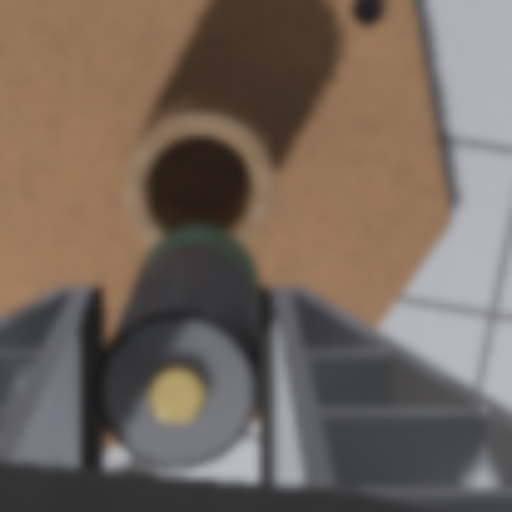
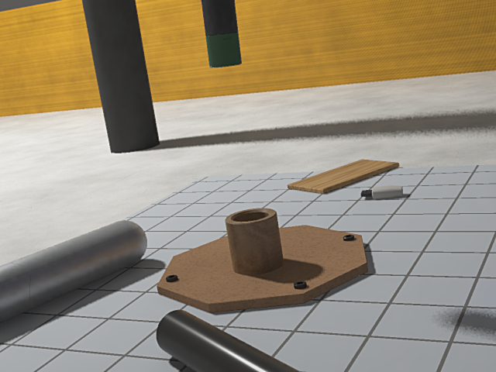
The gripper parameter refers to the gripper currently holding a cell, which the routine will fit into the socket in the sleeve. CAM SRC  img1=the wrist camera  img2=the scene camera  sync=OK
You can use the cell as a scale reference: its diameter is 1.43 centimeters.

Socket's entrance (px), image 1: (199, 187)
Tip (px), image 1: (198, 285)
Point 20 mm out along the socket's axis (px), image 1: (197, 209)
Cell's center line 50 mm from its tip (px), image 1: (177, 392)
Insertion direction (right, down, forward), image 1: [0.00, -0.18, 0.98]
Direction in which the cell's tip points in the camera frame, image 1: [0.02, -0.15, 0.99]
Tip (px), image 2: (225, 66)
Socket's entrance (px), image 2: (250, 215)
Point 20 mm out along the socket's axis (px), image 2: (244, 173)
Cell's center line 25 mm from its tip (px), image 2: (218, 7)
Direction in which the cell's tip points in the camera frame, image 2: [0.11, 0.97, 0.21]
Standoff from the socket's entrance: 69 mm
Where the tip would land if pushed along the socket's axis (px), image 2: (248, 216)
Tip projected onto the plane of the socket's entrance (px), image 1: (205, 191)

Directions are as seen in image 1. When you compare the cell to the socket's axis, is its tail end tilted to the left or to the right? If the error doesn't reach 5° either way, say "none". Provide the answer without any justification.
none

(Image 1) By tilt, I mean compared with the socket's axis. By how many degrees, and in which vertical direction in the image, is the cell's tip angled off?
2° down

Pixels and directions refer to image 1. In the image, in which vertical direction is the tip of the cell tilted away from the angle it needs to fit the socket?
Down

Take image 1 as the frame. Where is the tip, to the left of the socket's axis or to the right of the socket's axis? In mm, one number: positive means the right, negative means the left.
1

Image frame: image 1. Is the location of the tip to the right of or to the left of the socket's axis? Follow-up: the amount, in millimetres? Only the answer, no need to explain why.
Right, 1 mm
